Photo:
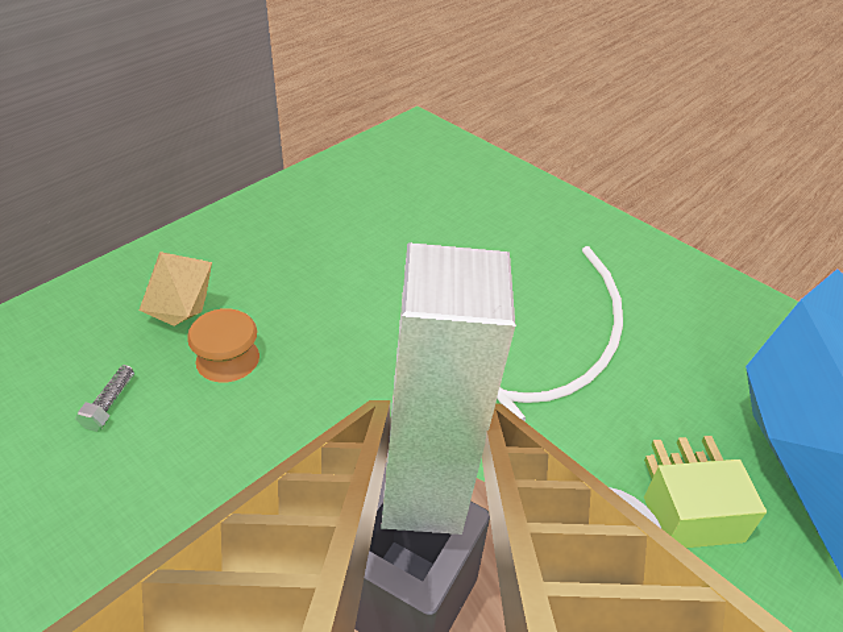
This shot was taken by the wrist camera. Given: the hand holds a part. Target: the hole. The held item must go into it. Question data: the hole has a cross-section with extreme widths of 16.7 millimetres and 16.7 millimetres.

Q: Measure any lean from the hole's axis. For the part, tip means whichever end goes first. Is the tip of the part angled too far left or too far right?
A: Too far left
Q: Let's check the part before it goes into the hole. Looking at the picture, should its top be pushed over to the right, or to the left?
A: Left
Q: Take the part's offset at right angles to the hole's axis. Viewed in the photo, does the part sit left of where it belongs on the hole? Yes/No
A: No
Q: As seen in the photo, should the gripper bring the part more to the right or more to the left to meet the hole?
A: It should bring it more to the left.
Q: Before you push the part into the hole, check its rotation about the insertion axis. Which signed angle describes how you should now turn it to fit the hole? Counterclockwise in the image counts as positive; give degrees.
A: -28.0°
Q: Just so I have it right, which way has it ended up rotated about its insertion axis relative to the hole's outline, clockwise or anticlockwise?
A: Anticlockwise
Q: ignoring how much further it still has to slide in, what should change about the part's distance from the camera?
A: make it closer
